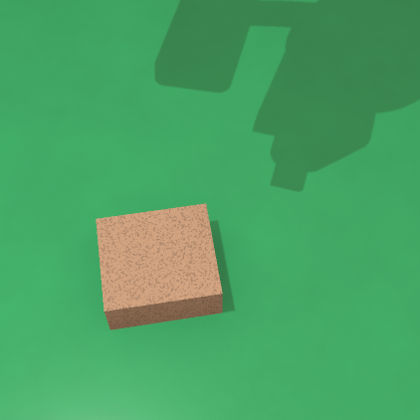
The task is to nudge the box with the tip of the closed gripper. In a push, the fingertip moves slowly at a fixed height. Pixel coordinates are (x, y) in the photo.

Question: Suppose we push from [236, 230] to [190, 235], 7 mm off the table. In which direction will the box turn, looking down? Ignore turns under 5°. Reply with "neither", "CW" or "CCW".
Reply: CCW
